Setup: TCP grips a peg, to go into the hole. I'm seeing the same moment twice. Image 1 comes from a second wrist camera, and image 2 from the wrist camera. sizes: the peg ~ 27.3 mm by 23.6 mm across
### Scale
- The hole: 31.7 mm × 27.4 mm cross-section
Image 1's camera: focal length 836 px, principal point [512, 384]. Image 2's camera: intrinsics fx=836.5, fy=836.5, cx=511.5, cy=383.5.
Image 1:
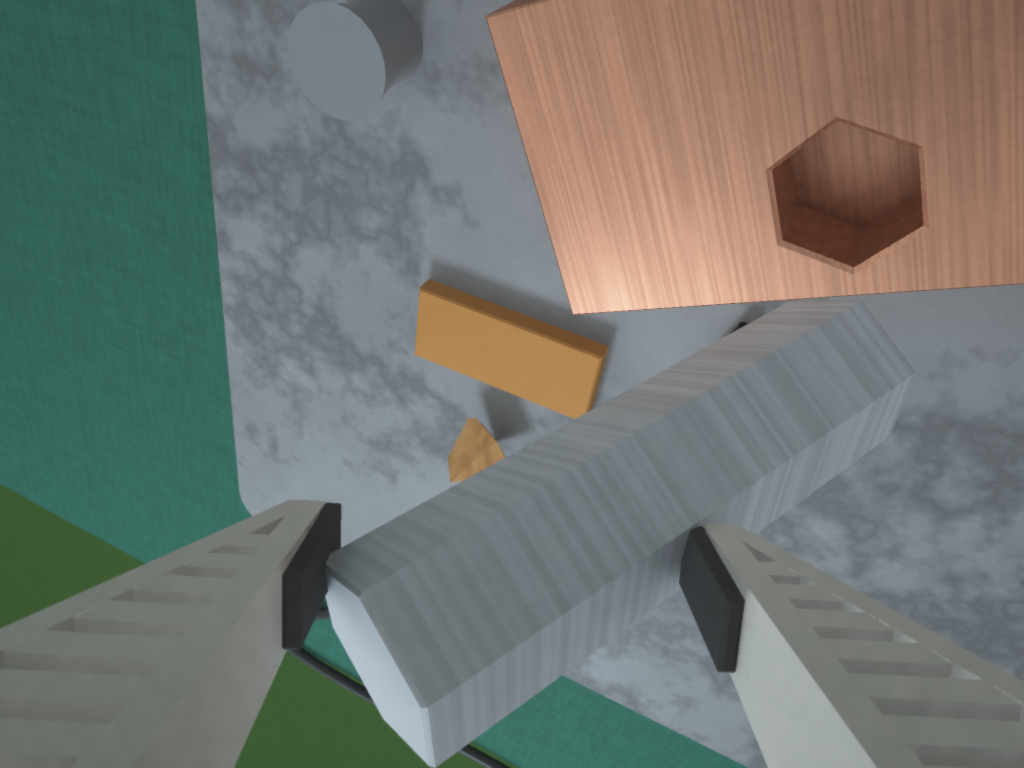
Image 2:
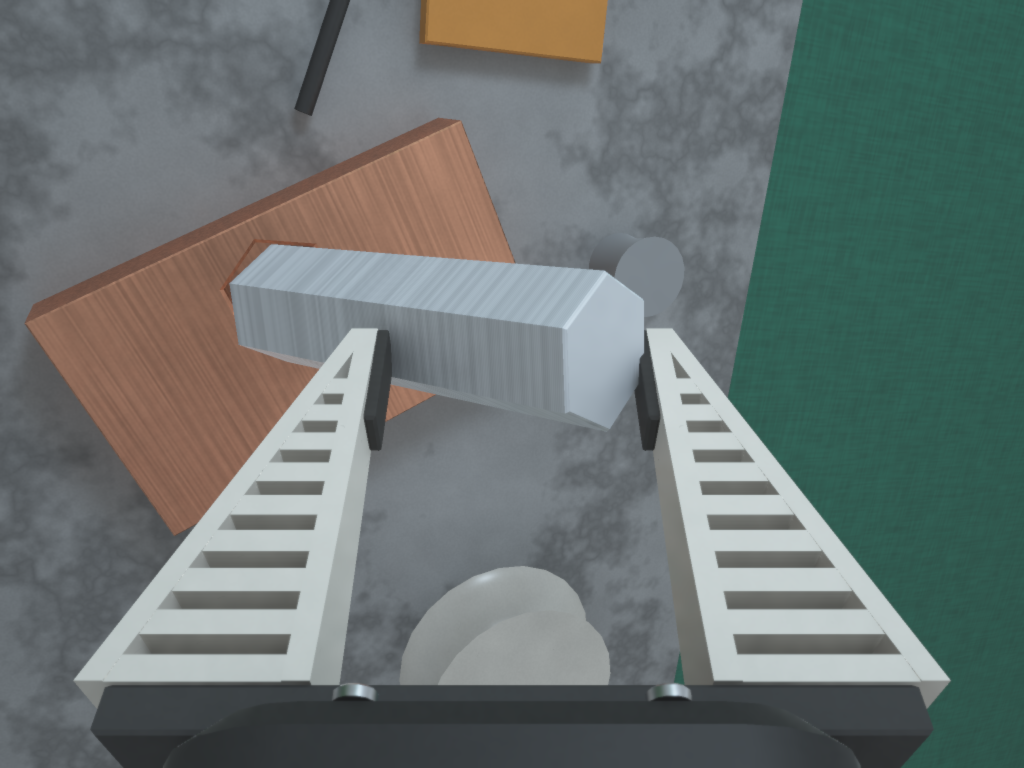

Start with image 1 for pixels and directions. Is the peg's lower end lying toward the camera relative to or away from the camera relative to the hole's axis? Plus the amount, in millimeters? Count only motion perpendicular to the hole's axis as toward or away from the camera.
away, 9 mm

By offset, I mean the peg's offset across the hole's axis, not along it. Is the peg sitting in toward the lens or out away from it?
out

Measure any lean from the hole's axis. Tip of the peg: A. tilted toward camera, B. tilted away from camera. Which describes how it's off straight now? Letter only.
A

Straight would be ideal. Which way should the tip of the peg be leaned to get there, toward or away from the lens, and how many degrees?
Away from the lens, 2°

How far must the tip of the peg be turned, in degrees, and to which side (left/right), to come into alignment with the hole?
28 degrees, left

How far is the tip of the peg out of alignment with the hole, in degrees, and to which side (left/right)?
28 degrees, right

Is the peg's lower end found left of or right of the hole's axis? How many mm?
right, 7 mm

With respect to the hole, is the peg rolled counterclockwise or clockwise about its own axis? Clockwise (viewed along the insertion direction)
clockwise

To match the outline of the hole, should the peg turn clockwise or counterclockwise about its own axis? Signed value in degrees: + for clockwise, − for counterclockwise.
-21
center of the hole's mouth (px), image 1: [845, 199]
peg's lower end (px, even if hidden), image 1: [840, 366]
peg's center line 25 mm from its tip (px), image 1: [740, 430]
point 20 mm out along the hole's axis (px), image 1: [832, 241]
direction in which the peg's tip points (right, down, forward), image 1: [0.79, -0.40, 0.46]
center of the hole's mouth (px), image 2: [282, 293]
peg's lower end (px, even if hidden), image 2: [277, 304]
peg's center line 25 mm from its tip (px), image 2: [349, 314]
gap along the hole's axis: 47 mm
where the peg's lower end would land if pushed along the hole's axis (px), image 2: [253, 265]
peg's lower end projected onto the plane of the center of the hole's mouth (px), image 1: [868, 245]

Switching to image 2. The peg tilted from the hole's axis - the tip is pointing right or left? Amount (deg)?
left, 28 degrees

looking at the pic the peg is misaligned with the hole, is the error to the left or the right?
to the left

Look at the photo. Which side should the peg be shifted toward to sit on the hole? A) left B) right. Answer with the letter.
B
